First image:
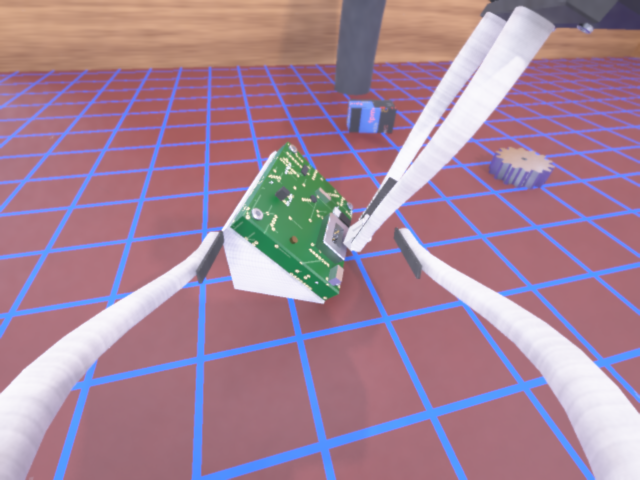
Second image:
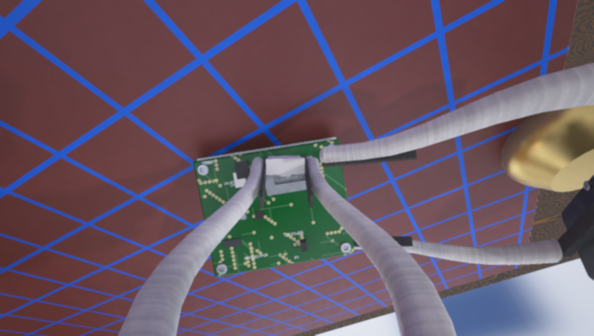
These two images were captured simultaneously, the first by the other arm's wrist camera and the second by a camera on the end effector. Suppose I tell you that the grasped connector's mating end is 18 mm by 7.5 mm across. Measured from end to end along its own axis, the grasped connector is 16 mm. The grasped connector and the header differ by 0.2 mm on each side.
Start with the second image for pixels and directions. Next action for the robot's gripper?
Tilt the grasped connector's rear end 2° to the left and 4° toward the top of the picture, pivoting on its leading end. Turn it 8° anticlockwise, as seen from its rear end. Move the grasped connector 3.2 mm to the right and 7.8 mm toward the bottom of the picture. Then push it straight in.
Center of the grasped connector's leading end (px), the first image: (350, 238)
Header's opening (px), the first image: (338, 235)
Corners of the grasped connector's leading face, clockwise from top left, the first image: (349, 227), (357, 234), (351, 251), (342, 243)
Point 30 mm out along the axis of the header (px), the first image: (376, 211)
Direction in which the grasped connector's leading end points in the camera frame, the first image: [-0.65, 0.45, 0.61]
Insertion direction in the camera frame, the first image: [-0.70, 0.43, 0.57]
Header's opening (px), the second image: (289, 175)
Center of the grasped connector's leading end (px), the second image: (284, 162)
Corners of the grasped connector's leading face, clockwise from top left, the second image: (267, 156), (300, 155), (300, 168), (267, 169)
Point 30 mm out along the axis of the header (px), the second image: (291, 182)
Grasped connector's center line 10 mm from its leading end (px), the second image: (284, 165)
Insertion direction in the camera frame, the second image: [-0.05, -0.09, 0.99]
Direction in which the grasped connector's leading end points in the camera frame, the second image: [-0.09, -0.16, 0.98]
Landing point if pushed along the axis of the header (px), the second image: (283, 162)
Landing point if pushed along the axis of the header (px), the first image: (346, 240)
